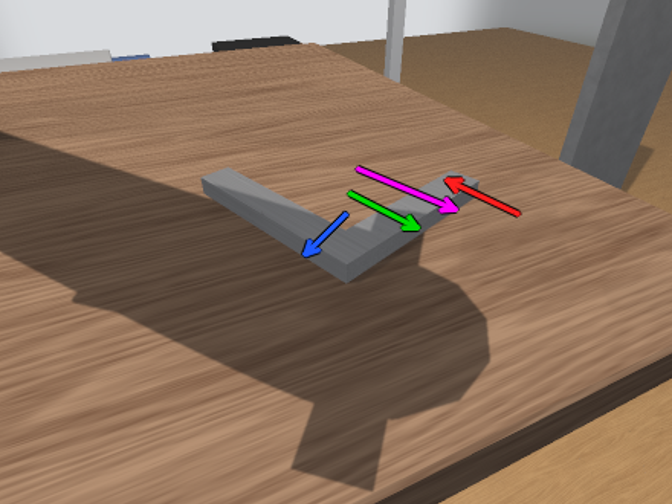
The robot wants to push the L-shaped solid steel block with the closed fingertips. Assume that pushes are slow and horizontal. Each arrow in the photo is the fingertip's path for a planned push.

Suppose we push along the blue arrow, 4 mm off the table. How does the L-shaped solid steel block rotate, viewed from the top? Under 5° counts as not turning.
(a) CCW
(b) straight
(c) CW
b
